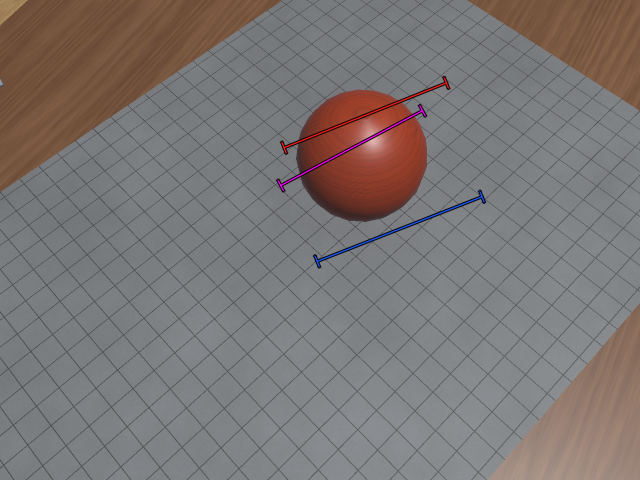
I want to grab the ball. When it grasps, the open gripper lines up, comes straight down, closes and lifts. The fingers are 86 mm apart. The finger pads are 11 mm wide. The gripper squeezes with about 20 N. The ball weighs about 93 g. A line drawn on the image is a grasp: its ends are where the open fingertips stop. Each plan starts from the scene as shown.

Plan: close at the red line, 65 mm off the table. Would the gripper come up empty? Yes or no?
Yes

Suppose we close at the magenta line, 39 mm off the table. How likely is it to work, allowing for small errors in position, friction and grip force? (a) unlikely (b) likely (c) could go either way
b
